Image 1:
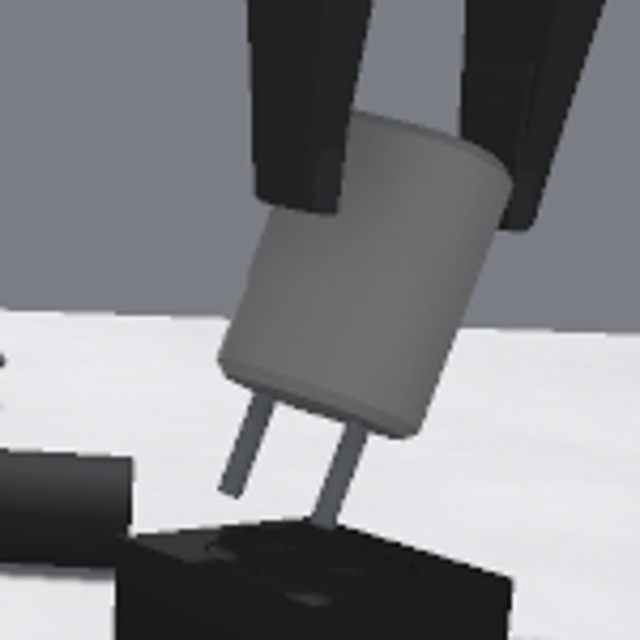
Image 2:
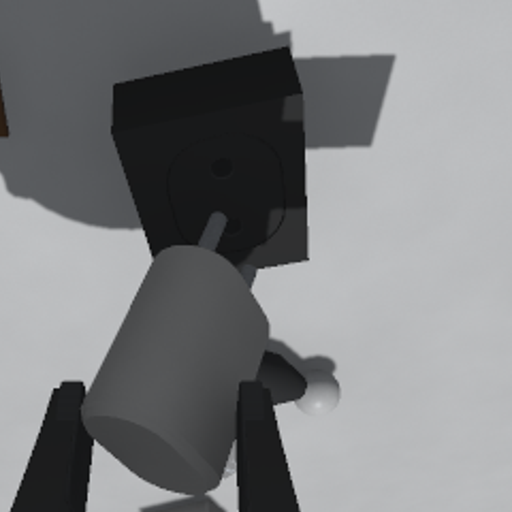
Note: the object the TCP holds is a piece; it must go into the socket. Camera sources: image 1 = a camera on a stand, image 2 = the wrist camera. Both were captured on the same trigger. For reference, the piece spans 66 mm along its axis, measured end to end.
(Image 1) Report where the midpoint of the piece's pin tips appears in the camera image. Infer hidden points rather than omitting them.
[274, 511]
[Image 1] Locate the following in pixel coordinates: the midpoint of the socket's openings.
[310, 559]
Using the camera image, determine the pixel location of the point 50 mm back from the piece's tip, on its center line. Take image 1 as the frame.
[378, 232]
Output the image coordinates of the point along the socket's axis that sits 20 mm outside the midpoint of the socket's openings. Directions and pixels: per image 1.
[319, 441]
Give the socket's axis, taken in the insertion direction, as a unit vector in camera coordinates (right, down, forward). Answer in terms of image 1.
[-0.07, 0.94, 0.35]
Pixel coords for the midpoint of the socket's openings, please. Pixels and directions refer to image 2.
[227, 199]
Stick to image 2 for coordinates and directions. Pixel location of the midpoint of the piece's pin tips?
[235, 244]
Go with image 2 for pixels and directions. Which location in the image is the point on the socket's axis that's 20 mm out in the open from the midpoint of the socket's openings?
[234, 251]
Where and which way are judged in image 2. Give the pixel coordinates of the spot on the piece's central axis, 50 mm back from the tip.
[173, 396]
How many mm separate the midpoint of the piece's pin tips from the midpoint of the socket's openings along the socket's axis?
6.2 mm
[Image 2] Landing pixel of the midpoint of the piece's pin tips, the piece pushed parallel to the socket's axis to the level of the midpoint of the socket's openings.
[233, 228]
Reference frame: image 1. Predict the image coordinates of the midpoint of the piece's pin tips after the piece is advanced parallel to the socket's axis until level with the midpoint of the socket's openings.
[271, 547]
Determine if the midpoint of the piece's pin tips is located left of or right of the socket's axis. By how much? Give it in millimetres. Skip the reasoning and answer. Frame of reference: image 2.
Right, 0.5 mm
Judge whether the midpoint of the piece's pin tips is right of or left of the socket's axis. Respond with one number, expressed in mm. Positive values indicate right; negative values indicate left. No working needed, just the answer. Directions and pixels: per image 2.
0.5
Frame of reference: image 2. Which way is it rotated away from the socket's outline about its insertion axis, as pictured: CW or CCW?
CCW
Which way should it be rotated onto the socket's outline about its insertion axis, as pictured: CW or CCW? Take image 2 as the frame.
CW
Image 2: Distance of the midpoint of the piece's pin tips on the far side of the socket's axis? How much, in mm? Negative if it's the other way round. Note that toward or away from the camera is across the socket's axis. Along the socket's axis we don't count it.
10.1
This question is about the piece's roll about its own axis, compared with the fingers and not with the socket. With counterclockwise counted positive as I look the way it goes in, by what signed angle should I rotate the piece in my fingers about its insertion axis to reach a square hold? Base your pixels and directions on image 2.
-31°
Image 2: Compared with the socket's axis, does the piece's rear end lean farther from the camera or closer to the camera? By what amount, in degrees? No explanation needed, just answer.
Farther, 1°
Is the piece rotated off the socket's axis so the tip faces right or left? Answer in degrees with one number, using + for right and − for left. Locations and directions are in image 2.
22
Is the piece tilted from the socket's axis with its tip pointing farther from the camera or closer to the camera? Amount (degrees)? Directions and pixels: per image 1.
Closer, 15°
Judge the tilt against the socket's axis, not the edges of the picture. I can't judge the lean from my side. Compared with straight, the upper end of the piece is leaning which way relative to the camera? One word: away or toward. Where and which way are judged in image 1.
away
